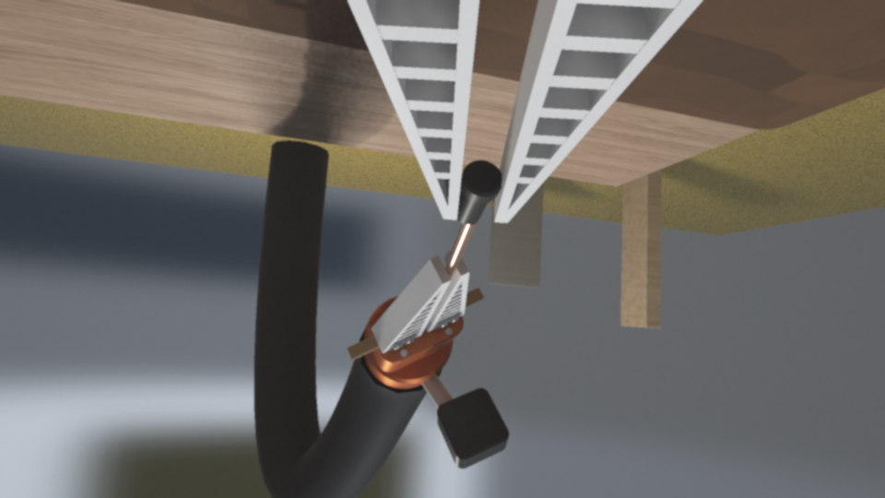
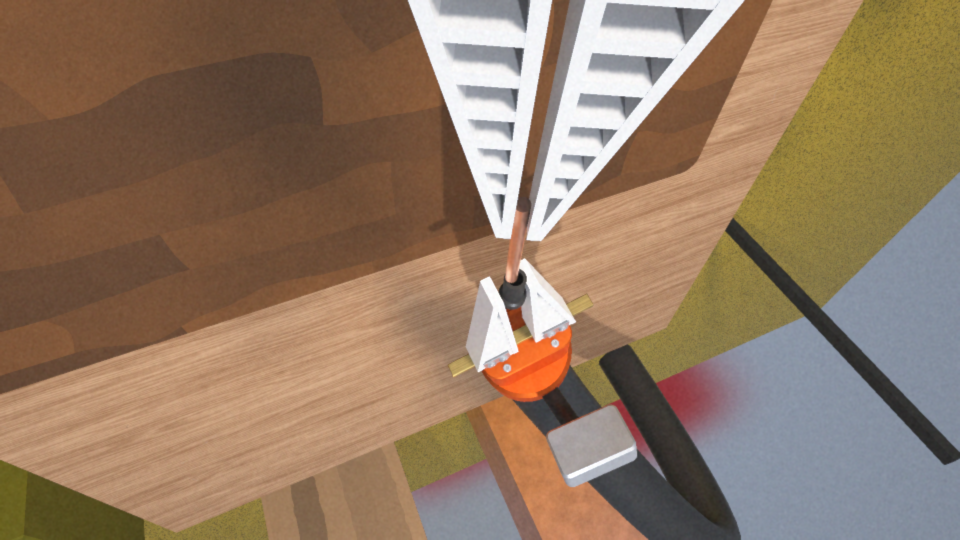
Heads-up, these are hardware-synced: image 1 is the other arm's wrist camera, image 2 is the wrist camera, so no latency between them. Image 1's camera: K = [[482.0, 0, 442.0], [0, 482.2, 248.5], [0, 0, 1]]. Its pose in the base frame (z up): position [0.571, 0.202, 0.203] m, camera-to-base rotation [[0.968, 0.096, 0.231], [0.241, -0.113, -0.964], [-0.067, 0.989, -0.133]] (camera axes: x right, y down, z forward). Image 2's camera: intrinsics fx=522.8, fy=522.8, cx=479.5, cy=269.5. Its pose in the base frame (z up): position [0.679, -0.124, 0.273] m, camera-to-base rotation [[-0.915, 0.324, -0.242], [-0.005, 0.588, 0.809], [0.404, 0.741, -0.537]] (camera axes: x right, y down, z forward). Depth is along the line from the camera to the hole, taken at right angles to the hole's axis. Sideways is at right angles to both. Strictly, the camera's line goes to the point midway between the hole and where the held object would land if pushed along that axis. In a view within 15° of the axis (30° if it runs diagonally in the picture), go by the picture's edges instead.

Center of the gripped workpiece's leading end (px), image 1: (471,218)
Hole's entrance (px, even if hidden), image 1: (467,212)
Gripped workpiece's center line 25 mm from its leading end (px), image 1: (459,246)
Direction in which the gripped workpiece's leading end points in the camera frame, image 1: [0.13, -0.38, -0.92]
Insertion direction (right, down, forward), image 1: [0.15, -0.36, -0.92]
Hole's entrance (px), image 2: (515,278)
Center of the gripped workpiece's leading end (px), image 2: (511,276)
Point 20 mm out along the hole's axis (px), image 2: (519,260)
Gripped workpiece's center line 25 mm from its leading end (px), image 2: (514,254)
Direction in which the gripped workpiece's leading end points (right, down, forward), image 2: [0.01, 0.33, 0.94]
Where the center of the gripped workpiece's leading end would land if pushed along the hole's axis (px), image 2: (510,280)
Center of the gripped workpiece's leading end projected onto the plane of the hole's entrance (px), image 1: (474,212)

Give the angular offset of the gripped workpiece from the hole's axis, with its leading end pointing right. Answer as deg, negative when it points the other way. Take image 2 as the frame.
1

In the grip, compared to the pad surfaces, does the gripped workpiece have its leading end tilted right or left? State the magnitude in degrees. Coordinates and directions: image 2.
1° right

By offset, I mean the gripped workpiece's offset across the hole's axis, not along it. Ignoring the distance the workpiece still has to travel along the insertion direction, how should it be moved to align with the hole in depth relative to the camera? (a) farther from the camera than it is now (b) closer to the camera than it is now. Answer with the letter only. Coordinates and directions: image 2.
a

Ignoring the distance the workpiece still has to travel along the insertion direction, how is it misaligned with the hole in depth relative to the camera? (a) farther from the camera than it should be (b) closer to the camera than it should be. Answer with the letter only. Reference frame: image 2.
b

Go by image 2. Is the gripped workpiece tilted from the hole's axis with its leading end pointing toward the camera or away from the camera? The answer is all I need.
Away

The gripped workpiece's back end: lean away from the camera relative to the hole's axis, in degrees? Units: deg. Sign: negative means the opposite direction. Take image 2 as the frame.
-2
